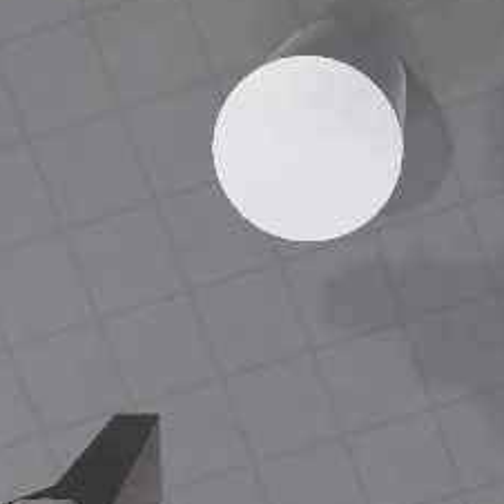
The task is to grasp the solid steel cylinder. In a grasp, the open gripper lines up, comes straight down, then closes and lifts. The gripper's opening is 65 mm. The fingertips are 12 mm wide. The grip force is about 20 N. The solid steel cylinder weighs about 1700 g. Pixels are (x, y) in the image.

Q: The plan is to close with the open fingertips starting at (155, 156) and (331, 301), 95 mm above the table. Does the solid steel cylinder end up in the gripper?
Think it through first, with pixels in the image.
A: Way in: clear.
Between the pads: nothing. They close 3 mm to the side of it.
Answer: No.
